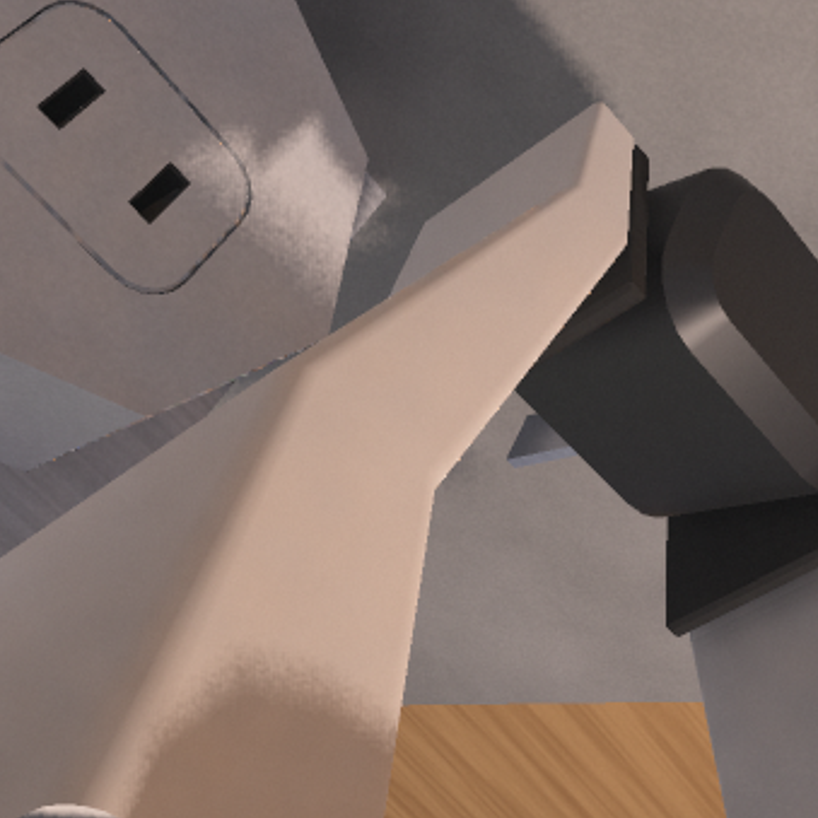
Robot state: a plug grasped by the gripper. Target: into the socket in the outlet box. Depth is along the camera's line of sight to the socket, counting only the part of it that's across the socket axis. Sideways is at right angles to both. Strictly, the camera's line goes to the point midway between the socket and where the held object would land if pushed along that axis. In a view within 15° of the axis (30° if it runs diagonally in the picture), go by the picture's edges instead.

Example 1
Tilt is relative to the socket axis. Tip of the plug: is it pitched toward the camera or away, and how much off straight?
Away, 4°

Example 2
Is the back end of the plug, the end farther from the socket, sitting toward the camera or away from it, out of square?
Toward the camera

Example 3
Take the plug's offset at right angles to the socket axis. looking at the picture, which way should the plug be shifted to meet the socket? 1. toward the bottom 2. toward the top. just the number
2

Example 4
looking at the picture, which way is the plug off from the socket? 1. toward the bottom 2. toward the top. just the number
1

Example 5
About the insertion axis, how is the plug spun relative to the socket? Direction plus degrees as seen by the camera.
CCW 7°

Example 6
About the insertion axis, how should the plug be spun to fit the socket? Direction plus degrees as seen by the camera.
CW 7°

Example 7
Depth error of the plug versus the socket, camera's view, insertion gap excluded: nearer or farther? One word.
farther

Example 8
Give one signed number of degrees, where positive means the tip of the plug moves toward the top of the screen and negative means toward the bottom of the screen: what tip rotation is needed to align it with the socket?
-4

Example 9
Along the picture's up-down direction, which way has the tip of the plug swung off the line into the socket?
Upward
